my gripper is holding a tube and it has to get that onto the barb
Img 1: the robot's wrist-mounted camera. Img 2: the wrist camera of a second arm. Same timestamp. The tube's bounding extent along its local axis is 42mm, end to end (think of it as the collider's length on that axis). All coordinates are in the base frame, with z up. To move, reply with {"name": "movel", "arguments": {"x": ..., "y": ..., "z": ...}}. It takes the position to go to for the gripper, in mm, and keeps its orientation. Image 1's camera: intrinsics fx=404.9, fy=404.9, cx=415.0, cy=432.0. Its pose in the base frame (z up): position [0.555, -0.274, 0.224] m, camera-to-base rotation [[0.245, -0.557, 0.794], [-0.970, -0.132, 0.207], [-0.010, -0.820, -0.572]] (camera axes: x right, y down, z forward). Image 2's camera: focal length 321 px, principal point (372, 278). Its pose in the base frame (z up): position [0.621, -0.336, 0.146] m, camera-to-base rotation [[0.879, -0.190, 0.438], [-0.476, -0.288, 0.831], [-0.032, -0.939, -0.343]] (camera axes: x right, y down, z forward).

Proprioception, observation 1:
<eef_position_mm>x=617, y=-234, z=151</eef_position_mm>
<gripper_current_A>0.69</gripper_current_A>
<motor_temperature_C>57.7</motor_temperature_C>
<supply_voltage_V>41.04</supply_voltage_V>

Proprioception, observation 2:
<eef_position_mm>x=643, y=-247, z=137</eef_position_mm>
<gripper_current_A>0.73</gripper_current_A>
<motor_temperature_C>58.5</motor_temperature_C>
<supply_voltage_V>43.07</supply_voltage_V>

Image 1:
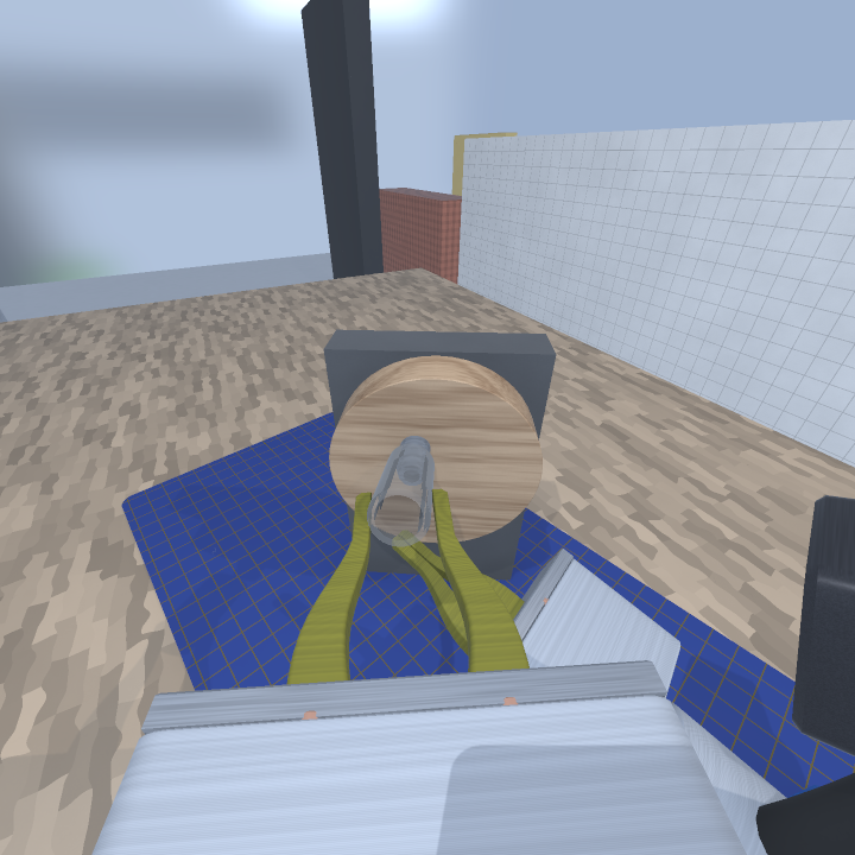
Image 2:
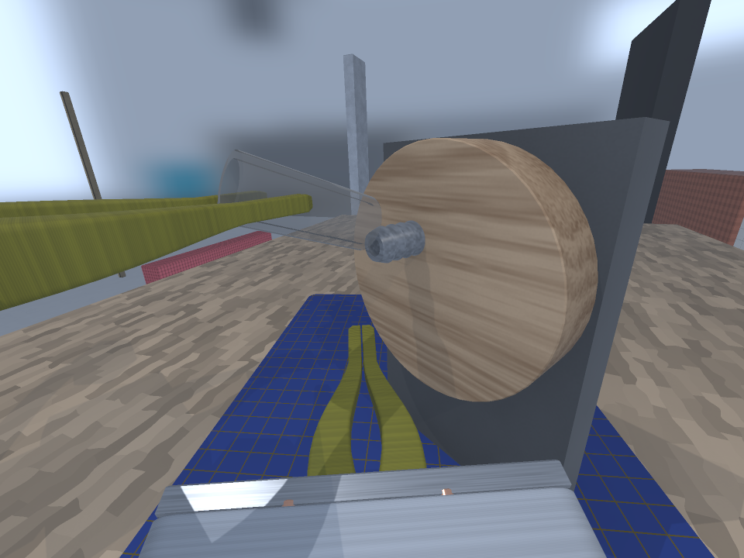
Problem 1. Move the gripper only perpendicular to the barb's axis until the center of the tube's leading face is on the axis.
{"name": "movel", "arguments": {"x": 643, "y": -247, "z": 128}}
